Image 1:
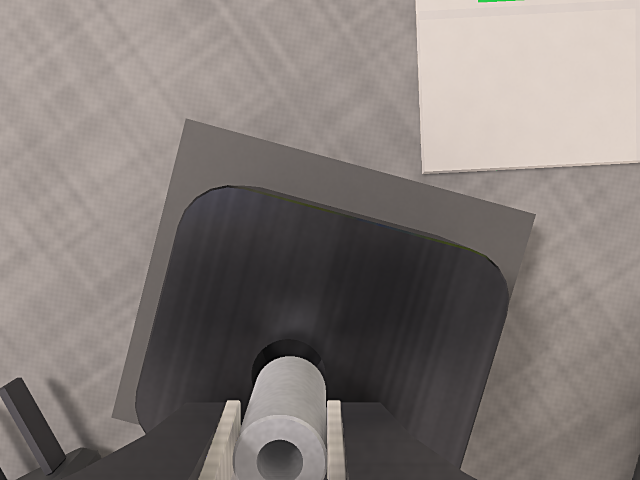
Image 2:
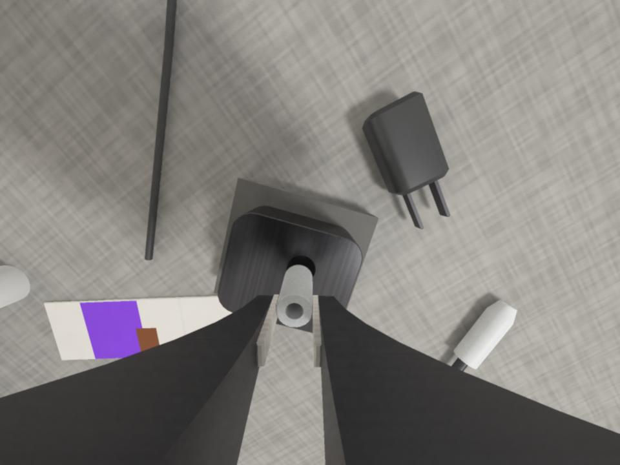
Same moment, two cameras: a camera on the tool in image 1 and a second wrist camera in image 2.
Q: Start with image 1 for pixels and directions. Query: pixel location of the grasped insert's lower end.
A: (290, 391)

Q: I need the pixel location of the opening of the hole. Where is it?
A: (288, 375)

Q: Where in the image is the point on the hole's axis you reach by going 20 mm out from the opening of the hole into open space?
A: (278, 433)

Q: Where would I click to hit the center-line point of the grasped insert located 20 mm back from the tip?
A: (279, 461)

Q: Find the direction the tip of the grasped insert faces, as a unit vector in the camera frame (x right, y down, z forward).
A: [0.00, -0.09, 1.00]

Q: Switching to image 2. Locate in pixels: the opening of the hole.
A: (301, 269)

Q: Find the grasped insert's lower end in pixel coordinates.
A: (298, 278)

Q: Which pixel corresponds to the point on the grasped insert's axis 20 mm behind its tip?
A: (294, 311)

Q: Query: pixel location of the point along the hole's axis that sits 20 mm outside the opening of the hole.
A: (298, 296)

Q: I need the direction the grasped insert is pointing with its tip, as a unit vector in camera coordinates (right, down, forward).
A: [0.00, -0.21, 0.98]

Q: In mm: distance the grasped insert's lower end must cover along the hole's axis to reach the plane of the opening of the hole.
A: 7.2 mm

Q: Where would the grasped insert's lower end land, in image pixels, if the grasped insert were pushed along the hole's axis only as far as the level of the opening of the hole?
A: (299, 270)

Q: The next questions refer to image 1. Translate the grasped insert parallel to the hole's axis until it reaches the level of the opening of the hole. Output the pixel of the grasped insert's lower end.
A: (292, 373)

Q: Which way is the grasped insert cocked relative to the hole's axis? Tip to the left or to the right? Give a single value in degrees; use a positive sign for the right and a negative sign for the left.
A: 0

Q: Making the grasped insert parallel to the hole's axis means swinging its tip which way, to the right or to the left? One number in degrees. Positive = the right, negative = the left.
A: 0

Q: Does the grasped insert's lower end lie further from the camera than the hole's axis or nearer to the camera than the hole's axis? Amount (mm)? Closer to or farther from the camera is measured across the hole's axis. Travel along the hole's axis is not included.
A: nearer, 0.3 mm

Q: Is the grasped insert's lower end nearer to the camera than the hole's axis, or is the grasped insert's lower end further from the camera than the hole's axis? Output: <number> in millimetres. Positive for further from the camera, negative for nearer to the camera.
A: -0.3
